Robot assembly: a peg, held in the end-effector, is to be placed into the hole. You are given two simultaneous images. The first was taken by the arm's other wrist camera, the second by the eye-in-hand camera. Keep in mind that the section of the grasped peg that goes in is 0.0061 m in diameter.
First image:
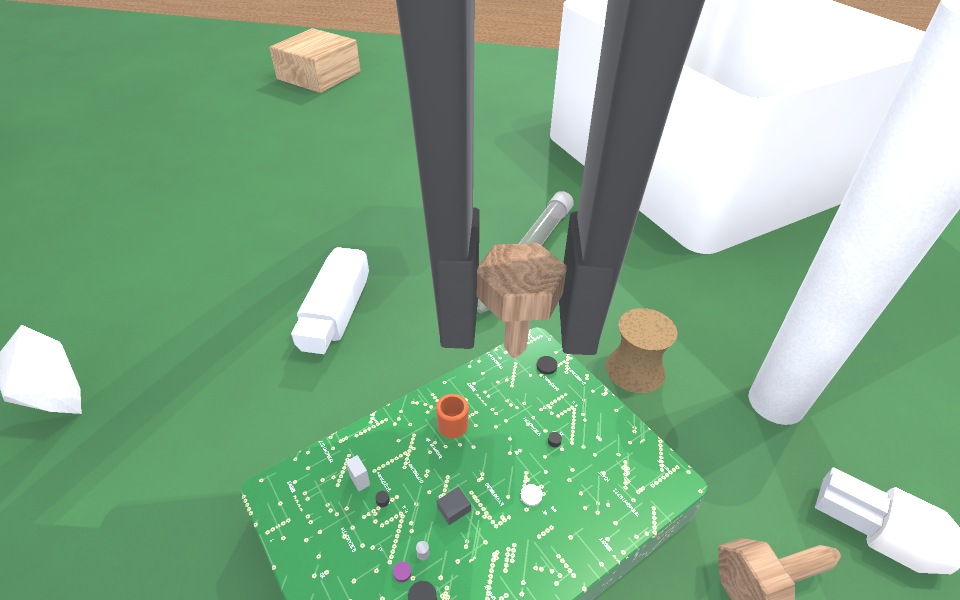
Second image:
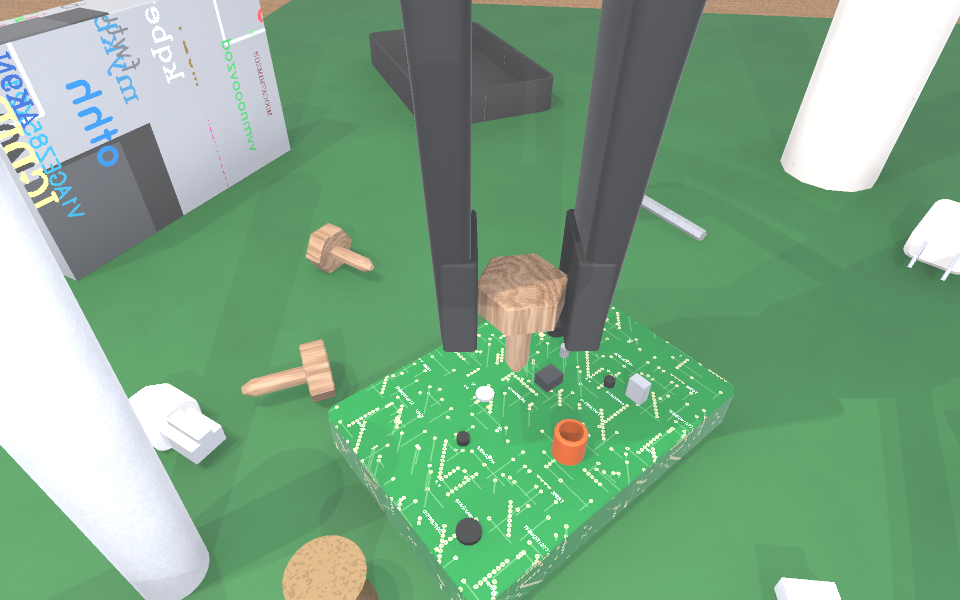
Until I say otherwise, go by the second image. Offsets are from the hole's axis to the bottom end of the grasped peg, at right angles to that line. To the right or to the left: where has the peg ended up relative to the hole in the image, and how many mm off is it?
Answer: To the left, 16.8 mm
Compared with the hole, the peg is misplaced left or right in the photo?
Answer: Left
